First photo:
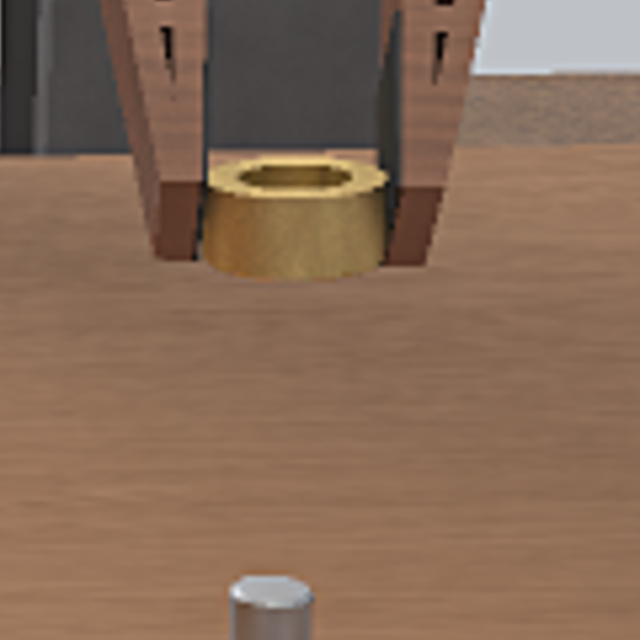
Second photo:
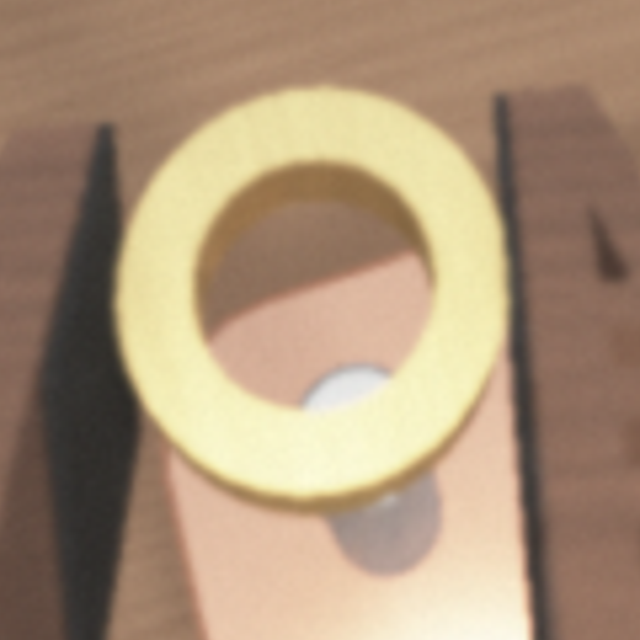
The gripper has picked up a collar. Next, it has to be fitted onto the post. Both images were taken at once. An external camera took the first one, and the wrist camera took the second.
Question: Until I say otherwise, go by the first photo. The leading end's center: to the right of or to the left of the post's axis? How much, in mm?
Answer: 0.0 mm
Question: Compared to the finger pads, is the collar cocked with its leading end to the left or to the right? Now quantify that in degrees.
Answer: 3° right
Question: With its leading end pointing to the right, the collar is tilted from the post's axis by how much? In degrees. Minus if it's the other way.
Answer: 3
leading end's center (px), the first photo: (293, 258)
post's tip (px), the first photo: (272, 587)
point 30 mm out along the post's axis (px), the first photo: (288, 337)
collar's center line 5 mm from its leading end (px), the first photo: (294, 214)
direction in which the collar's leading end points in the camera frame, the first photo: [0.05, 0.95, 0.31]
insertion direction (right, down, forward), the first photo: [0.01, 0.95, 0.31]
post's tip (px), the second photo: (358, 434)
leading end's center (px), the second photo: (318, 318)
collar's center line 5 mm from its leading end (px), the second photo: (316, 299)
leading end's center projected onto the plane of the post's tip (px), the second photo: (358, 432)
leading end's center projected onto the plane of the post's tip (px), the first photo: (272, 588)
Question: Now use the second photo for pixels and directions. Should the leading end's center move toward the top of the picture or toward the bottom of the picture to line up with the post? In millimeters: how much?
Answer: 0.1 mm down
